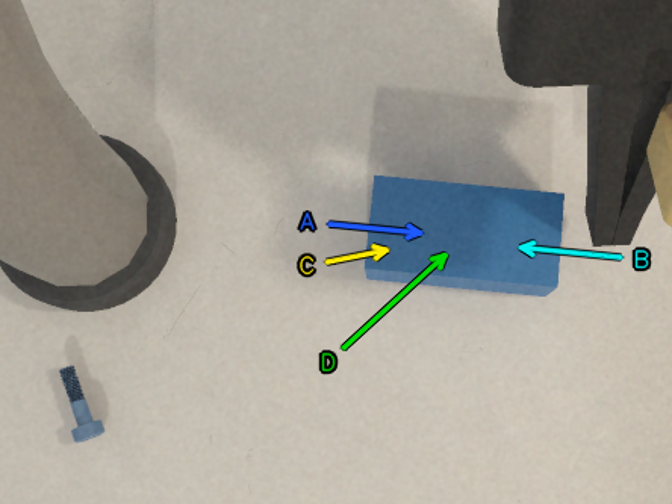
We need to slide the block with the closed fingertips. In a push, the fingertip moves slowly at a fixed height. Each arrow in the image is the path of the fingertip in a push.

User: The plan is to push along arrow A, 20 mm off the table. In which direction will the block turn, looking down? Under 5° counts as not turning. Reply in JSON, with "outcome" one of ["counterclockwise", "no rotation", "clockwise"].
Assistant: {"outcome": "no rotation"}

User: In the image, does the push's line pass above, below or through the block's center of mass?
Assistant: Through it

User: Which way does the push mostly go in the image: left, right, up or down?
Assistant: right

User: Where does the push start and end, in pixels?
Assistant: From (329, 224) to (419, 232)
